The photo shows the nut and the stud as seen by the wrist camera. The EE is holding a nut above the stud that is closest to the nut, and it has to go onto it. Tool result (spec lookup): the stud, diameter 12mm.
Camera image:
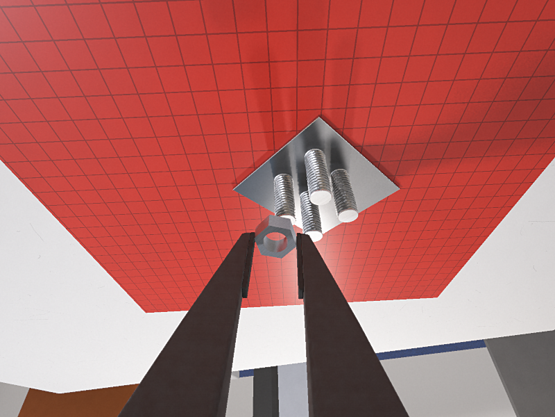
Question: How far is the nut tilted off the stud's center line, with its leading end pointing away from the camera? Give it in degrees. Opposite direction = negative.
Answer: 19
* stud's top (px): [285, 221]
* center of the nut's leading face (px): [276, 230]
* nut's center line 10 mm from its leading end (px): [275, 242]
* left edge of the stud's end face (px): [275, 221]
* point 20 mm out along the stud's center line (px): [287, 252]
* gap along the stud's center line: 6.2 mm
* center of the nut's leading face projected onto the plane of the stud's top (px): [275, 221]
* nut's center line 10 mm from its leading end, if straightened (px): [276, 246]
